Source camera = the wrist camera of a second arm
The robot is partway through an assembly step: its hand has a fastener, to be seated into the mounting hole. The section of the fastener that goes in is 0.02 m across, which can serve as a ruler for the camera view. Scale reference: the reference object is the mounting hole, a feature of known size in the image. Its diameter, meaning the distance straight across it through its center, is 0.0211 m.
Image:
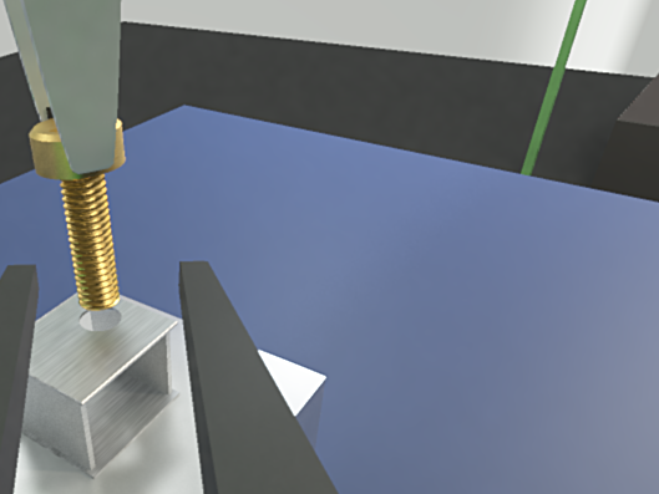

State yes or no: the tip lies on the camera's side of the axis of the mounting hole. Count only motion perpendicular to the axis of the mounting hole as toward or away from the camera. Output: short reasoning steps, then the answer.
Tip at [99, 301], mounting hole at [100, 318]
Gap along the axis ≈ 12.6 mm
Pushed straight in, it lands at [102, 322]
Its miss has a component of 4.5 px towards the camera
Scale that way ≈ 1.2 px/mm
Offset = 4.5 / 1.2 = 3.8 mm
Final answer: yes
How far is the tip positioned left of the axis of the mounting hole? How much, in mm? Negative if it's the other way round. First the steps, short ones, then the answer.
Tip at [99, 301], mounting hole at [100, 318]
Gap along the axis ≈ 12.6 mm
Pushed straight in, it lands at [102, 322]
Its miss has a component of 1.3 px right
Scale that way ≈ 2.05 px/mm
Offset = 1.3 / 2.05 = 0.6 mm
Final answer: -0.6
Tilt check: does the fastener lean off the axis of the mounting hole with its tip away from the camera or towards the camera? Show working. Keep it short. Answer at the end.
If it were straight, the fastener would be seen about 56° from end-on
It's seen about 61° from end-on
Its top leans 61 - 56 = 5° away from the camera, so its tip points towards the camera
Final answer: towards
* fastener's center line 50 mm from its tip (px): [85, 201]
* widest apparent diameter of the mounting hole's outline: 43 px
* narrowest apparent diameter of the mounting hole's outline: 25 px
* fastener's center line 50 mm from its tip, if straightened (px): [87, 205]
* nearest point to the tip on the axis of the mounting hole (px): [97, 297]
